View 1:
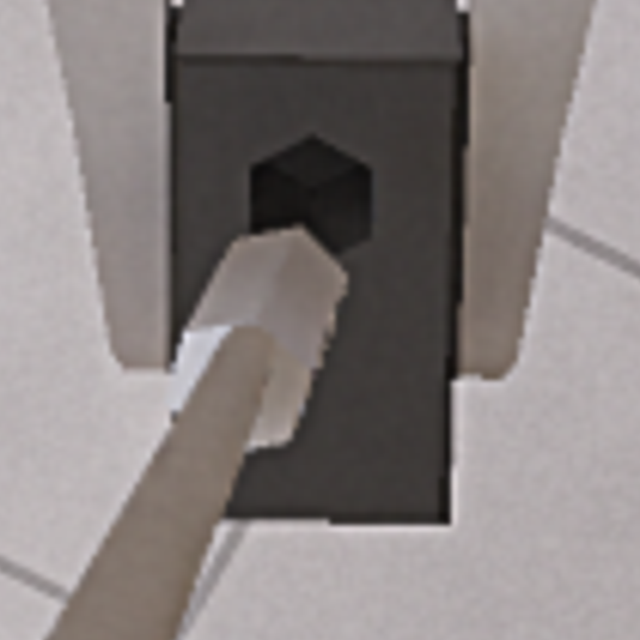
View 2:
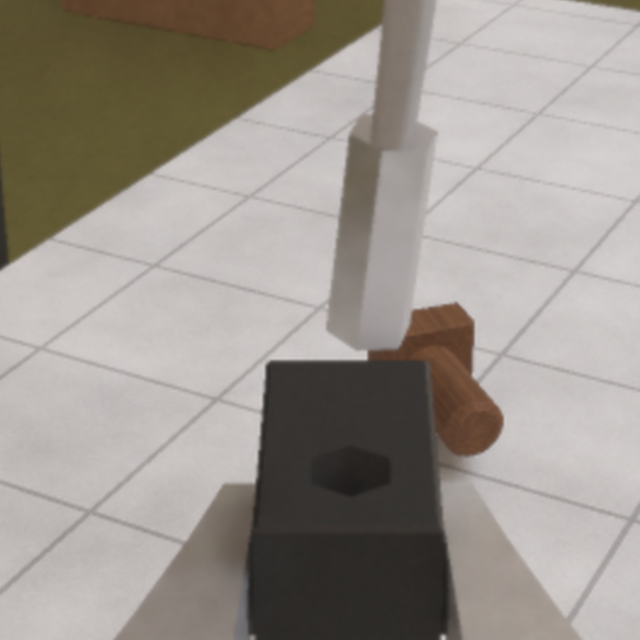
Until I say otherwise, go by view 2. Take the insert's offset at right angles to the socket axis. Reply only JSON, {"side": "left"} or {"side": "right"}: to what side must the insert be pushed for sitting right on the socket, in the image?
{"side": "left"}
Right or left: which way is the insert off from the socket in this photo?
It's off to the right.
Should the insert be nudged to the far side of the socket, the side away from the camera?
No
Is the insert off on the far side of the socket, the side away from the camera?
Yes
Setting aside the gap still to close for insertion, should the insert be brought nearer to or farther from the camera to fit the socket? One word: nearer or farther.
nearer
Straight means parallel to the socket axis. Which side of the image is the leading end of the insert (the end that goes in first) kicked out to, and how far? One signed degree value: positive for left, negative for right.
6°
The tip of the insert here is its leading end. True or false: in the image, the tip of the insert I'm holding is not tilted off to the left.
False
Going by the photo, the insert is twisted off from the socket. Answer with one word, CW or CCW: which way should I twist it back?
CCW
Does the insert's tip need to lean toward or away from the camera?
It needs to lean toward the camera.
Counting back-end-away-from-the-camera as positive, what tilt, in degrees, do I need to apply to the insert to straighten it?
3 degrees
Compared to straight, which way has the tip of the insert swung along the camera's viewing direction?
Away from the camera
